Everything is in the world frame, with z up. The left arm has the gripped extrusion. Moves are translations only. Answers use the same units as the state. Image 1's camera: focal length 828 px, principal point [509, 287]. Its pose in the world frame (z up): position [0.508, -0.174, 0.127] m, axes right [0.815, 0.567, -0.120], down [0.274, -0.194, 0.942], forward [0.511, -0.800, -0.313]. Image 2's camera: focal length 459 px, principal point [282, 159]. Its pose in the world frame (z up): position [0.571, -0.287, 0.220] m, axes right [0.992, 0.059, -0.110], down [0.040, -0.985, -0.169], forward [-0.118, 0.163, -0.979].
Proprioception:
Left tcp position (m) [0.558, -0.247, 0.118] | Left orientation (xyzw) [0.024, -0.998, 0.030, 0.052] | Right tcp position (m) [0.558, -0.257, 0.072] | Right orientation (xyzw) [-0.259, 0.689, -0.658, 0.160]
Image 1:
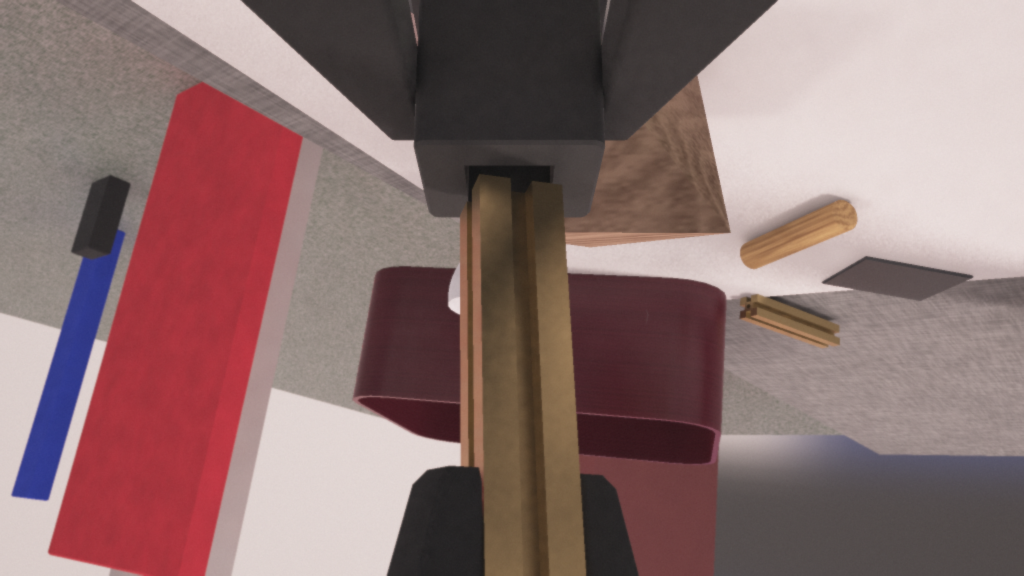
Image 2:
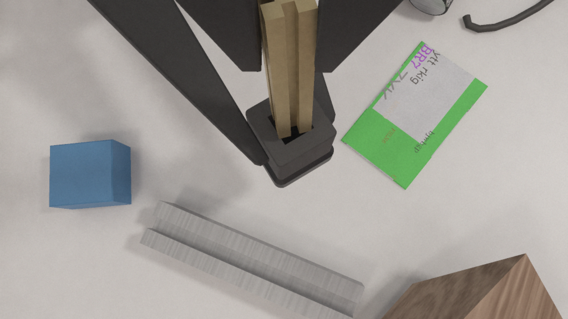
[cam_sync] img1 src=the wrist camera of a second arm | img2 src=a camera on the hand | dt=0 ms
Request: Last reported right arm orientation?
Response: [-0.259, 0.689, -0.658, 0.160]

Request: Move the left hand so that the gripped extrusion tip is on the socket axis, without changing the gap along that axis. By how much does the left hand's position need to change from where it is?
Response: [0.000, 0.000, 0.000]
